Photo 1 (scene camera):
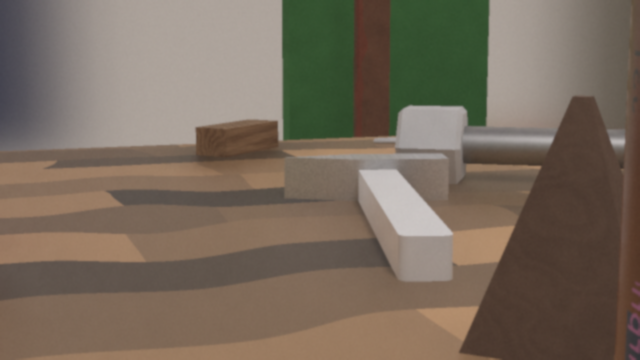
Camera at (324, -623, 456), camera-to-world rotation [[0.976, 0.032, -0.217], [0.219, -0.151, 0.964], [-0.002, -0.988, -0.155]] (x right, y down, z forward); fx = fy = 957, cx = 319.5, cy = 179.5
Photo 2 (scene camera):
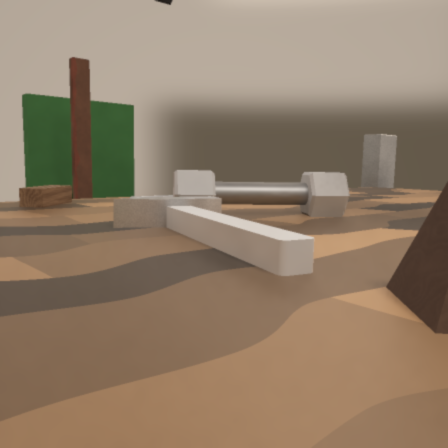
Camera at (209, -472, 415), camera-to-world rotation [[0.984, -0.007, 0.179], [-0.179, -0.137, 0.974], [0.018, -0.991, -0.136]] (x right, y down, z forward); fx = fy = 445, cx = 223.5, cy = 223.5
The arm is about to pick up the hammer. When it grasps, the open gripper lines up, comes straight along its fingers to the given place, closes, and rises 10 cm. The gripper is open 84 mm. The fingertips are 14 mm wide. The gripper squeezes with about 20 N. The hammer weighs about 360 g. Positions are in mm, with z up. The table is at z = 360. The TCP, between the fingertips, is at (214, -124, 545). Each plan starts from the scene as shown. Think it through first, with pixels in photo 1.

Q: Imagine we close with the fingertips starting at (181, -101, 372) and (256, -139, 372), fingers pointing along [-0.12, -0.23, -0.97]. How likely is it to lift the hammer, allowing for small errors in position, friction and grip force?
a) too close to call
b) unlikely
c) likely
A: Open fingertips: (275, 178) and (396, 193)
Their height above the table: 12 mm
Way in: a finger hits the hammer at (406, 181).
Answer: b

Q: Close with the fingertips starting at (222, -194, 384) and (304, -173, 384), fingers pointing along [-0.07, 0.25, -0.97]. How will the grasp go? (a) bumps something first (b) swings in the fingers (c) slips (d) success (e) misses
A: Open fingertips: (308, 185) and (486, 184)
Their height above the table: 24 mm
Way in: clear.
Between the pads: nothing. They close 5 mm short of it.
Answer: e
